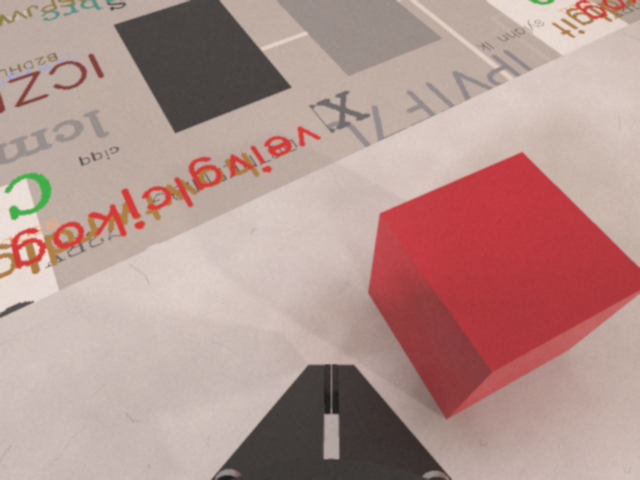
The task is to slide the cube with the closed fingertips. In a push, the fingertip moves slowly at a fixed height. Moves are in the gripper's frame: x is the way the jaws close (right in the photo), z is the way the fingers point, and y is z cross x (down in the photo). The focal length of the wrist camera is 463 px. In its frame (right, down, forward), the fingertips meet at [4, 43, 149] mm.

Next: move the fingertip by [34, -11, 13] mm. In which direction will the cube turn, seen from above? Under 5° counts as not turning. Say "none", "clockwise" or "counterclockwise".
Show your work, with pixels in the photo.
The push goes from [331, 374] to [432, 325].
In the photo, it goes mostly right.
The center of mass is at [483, 288]. Projected to the push's height, it's at [472, 307].
The push's line passes through the center of mass.
Pushing right, through the center of mass, slides it with almost no turn.
Answer: none
